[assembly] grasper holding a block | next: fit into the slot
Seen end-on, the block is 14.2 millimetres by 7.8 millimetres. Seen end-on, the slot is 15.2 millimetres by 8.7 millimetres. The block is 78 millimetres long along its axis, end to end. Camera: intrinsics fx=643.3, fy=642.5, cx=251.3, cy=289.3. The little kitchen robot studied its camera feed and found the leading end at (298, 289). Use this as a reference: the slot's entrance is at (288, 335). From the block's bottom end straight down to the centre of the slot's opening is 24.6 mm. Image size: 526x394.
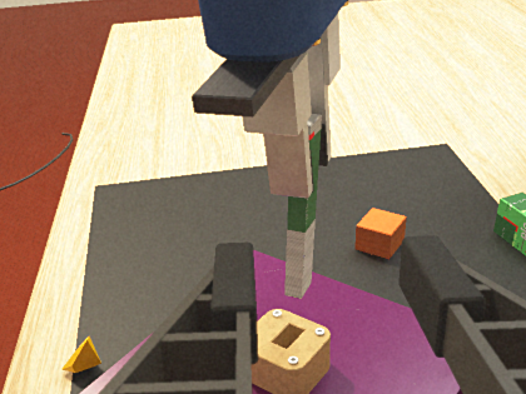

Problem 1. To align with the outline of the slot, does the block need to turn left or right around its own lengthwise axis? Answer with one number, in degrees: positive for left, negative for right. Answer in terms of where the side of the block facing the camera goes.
15
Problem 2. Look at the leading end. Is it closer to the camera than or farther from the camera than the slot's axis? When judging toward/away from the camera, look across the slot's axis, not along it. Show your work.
Leading end at (298, 289), slot at (288, 335)
Gap along the axis ≈ 24.6 mm
Pushed straight in, it lands at (299, 330)
Its miss has a component of 5.2 px farther from the camera
Scale that way ≈ 1.44 px/mm
Offset = 5.2 / 1.44 = 3.6 mm
Answer: Farther
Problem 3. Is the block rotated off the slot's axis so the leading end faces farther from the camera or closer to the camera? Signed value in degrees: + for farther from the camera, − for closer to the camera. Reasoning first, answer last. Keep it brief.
Leading end at (298, 289)
30 mm back along its center line: (301, 229)
If it were straight, that would be at (296, 233)
The difference has a component of 4.1 px farther from the camera
At about 1.32 px/mm, that's 4.1 / 1.32 = 3.1 mm
Its top leans asin(3.1 / 30) = 6° that way, so its leading end points closer to the camera
Answer: -6
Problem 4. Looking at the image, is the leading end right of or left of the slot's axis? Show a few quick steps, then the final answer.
Leading end at (298, 289), slot at (288, 335)
Gap along the axis ≈ 24.6 mm
Pushed straight in, it lands at (299, 330)
Its miss has a component of 11.0 px right
Scale that way ≈ 2.13 px/mm
Offset = 11.0 / 2.13 = 5.2 mm
Answer: Right
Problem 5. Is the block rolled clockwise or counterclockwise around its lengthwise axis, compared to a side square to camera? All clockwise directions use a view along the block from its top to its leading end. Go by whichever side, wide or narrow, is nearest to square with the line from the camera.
Clockwise
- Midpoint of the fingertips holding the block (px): (302, 176)
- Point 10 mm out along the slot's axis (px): (287, 319)
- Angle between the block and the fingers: 12°
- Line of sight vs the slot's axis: 47°
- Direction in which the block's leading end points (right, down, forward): [0.00, 0.84, 0.54]
